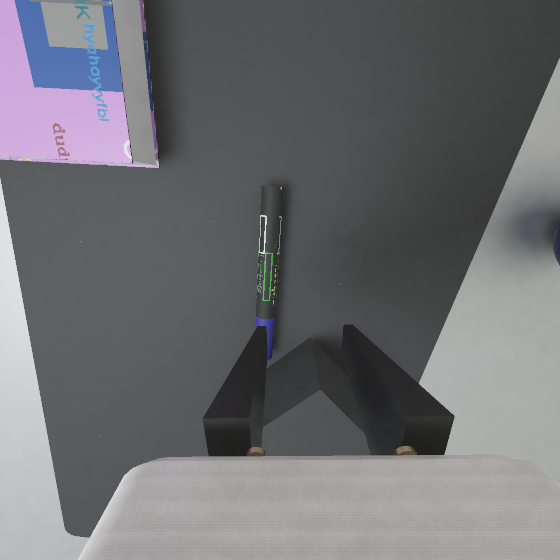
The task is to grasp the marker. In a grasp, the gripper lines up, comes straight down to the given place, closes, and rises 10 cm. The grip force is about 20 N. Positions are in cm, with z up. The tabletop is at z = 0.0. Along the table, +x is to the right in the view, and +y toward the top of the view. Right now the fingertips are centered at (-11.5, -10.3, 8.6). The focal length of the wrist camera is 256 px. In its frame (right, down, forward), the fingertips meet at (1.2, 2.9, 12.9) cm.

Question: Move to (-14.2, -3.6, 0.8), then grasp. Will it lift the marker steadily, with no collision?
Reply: Yes
